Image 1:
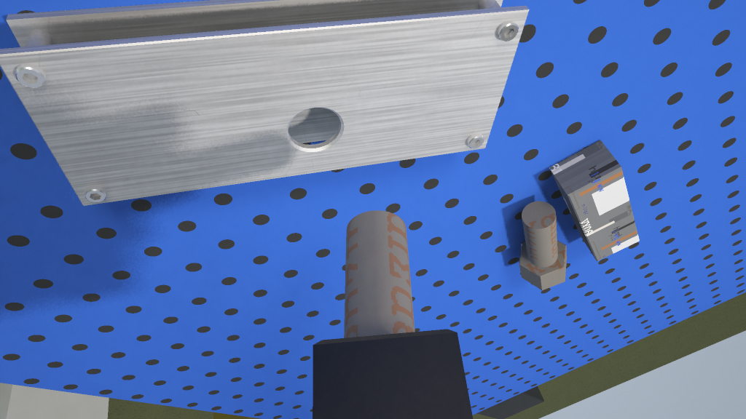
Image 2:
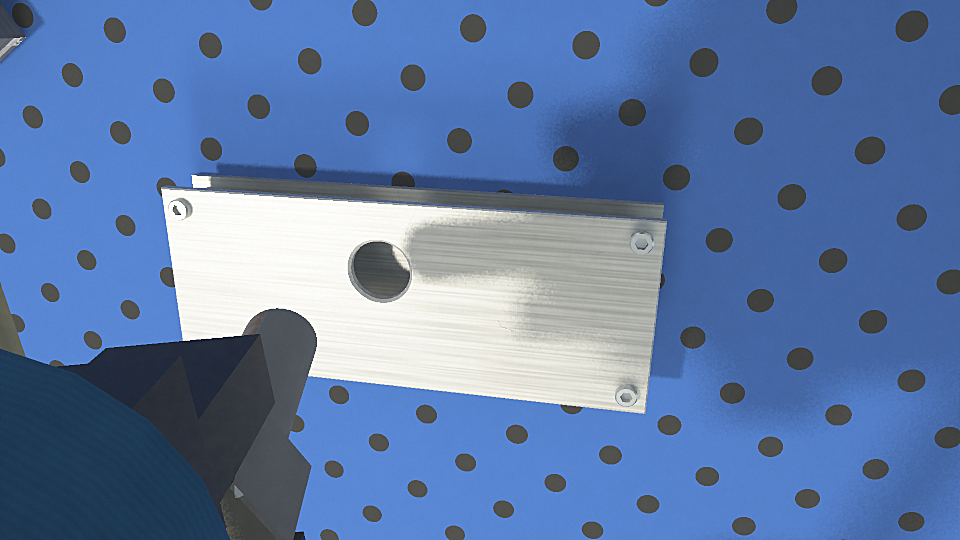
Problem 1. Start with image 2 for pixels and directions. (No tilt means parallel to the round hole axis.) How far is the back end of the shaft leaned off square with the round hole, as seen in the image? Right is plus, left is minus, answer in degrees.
14°

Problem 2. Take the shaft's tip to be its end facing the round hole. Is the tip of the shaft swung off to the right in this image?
No.

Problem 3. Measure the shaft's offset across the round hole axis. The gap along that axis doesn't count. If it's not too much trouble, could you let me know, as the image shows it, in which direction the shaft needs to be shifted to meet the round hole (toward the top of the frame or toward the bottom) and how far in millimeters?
Toward the top of the frame, 1 mm

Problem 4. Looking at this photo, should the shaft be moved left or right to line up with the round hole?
It should be moved right.

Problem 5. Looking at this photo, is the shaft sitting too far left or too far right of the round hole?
It's sitting too far left.

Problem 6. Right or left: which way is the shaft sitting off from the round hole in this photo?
left

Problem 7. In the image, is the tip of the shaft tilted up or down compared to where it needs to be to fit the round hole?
up
